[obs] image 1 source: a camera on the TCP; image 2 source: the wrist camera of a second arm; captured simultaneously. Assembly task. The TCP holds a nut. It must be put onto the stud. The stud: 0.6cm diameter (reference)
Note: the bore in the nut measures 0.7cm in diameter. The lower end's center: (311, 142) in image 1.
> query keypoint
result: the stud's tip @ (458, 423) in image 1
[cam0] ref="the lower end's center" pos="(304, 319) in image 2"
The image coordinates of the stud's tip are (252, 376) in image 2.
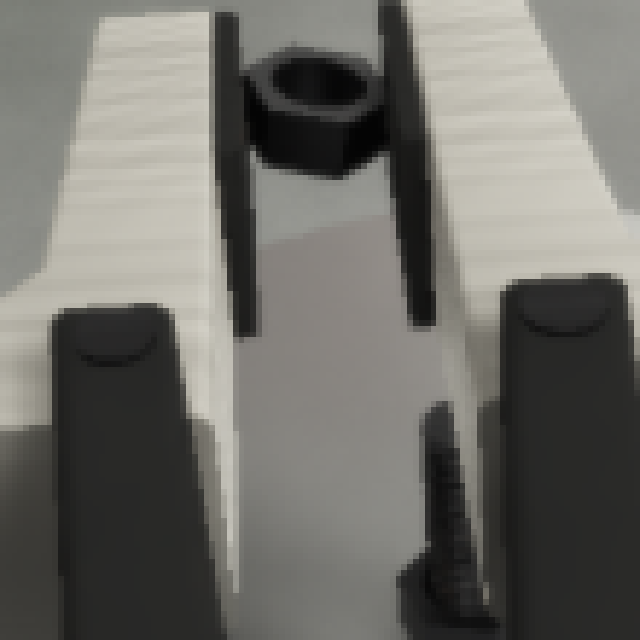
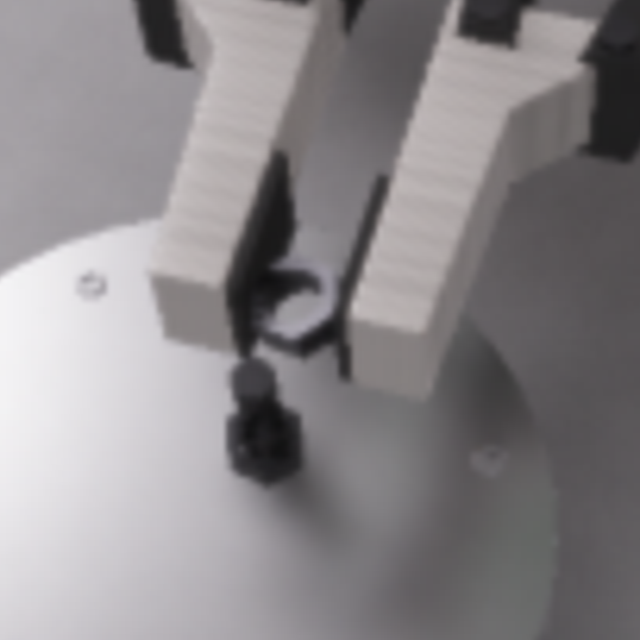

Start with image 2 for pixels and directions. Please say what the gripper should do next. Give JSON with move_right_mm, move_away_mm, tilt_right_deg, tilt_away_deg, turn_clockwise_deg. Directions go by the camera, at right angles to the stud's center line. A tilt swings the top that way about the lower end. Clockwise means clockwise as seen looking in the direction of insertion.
{"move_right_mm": -7.1, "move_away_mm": 7.0, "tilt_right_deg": 9, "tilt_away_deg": -4, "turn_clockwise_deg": 0}
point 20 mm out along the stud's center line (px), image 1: (447, 207)
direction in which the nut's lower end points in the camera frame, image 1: [-0.06, 0.90, 0.43]
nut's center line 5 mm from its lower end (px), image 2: (293, 295)
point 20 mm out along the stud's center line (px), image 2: (236, 295)
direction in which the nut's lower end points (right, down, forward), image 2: [0.18, 0.49, 0.85]
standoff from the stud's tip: 24.3 mm
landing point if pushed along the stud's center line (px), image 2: (318, 416)
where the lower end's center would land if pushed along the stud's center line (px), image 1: (332, 402)
